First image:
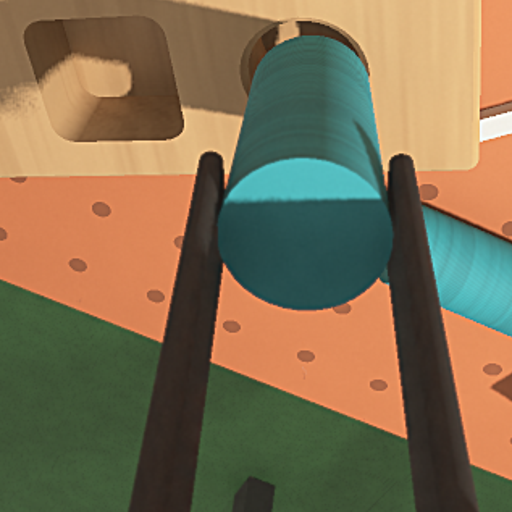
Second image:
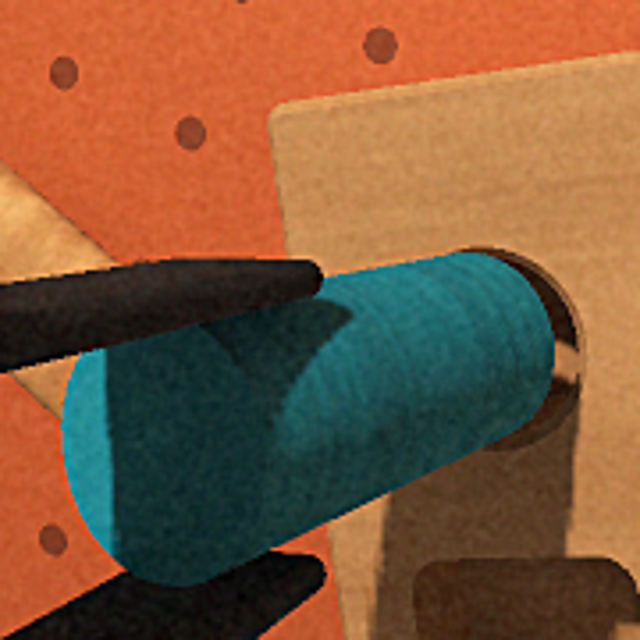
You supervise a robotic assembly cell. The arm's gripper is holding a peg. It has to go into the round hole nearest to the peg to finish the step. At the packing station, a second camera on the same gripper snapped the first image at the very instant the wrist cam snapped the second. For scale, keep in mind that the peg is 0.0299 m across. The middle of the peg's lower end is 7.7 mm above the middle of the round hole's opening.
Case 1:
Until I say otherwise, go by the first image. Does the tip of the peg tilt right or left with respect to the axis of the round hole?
Left

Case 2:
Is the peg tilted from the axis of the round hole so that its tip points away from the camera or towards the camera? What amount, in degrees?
12° away

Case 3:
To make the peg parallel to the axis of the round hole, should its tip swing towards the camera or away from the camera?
Towards
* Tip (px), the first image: [310, 91]
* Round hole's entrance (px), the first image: [304, 75]
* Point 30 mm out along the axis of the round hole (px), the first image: [291, 144]
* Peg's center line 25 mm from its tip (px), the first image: [309, 133]
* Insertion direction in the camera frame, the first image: [0.12, -0.50, 0.86]
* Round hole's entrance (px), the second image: [487, 349]
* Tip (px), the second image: [470, 346]
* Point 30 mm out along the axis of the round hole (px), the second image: [419, 401]
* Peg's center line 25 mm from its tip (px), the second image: [379, 376]
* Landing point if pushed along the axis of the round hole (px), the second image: [485, 335]
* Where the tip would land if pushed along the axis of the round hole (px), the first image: [313, 75]

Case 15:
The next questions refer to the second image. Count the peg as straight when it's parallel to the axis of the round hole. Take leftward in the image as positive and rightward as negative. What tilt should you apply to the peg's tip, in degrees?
11°

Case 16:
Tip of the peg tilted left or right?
Right
